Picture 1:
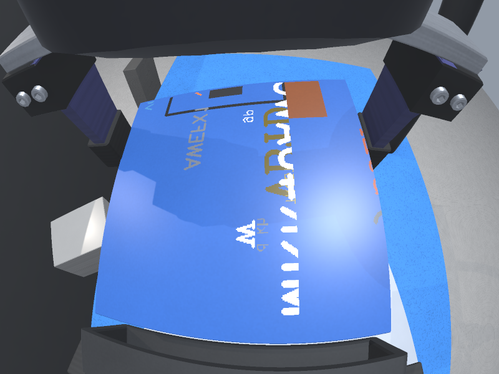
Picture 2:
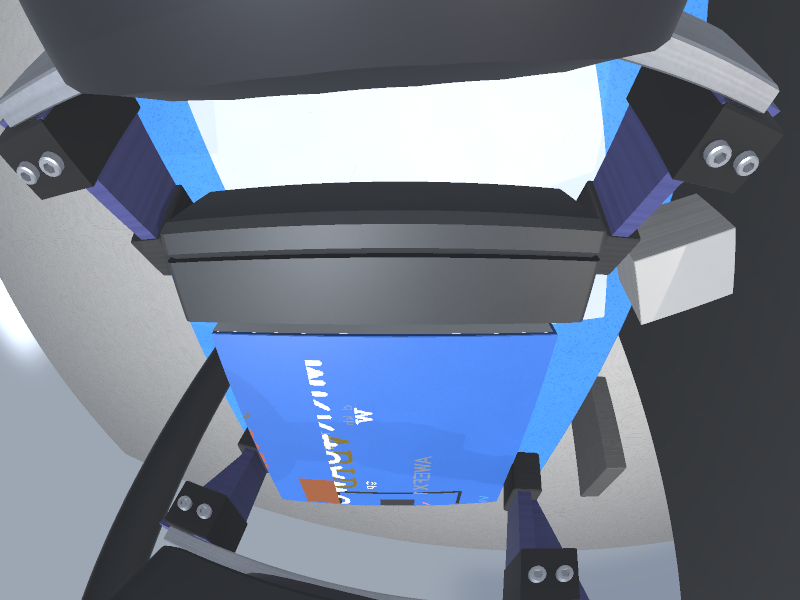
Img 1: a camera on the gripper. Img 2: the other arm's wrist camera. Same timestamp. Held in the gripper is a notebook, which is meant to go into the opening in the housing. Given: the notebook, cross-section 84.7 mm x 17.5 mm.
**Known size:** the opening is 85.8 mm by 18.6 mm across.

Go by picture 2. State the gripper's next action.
It's lined up and straight, so push it straight in.

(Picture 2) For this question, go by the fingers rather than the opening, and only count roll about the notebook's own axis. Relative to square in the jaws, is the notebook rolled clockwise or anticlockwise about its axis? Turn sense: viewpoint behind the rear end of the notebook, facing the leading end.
clockwise
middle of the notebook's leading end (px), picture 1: (229, 334)
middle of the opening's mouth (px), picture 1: (229, 353)
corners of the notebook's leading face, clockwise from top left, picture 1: (95, 313), (127, 312), (368, 323), (390, 332)
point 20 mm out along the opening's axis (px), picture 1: (230, 288)
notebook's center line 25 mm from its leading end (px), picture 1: (231, 250)
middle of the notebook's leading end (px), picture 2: (382, 314)
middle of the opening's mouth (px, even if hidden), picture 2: (381, 292)
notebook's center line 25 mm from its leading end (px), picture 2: (384, 386)
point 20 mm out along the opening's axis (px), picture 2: (383, 356)
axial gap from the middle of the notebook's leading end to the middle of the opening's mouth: 0.6 cm
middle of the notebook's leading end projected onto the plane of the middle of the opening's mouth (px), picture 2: (381, 293)
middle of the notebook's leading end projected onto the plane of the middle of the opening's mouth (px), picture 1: (229, 353)
